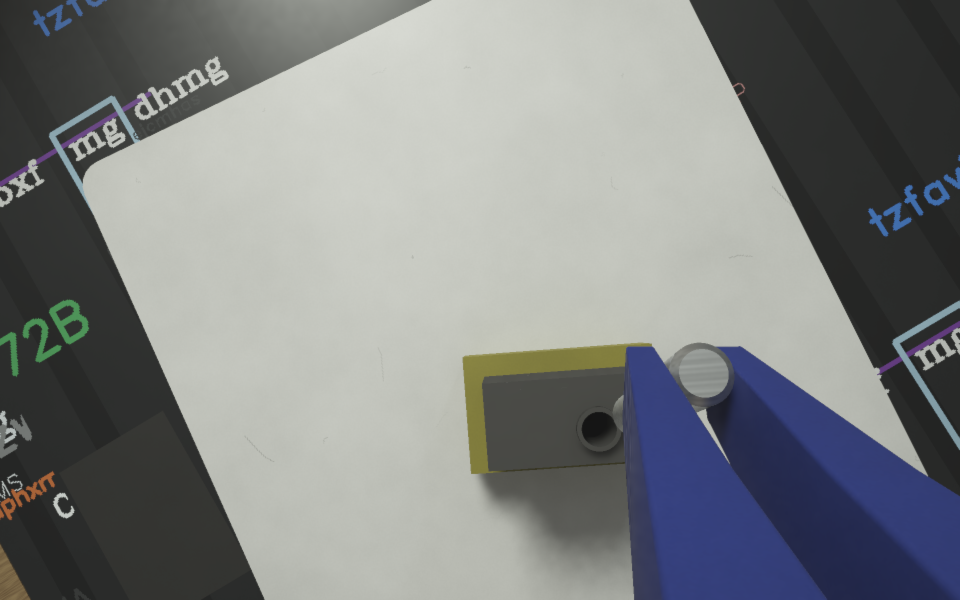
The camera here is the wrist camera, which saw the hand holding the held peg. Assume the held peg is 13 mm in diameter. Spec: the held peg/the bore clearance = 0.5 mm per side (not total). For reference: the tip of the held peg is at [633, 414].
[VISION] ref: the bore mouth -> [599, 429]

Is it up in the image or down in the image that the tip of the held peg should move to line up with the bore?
down
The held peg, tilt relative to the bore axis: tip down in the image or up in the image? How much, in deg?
down, 12°
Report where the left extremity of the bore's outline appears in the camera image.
[581, 429]
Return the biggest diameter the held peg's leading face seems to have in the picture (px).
33 px
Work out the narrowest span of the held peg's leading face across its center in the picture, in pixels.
31 px
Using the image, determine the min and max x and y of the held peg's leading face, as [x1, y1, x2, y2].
[617, 398, 649, 431]
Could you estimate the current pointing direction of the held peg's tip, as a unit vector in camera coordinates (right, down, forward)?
[0.04, 0.25, 0.97]
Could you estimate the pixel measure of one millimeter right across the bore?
2.5
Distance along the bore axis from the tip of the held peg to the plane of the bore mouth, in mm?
Hard to tell from nearly end-on: about 65 to 97 mm. A side view would settle it.
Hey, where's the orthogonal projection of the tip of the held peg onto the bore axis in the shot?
[630, 460]
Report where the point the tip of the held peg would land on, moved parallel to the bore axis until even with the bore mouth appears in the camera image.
[601, 394]
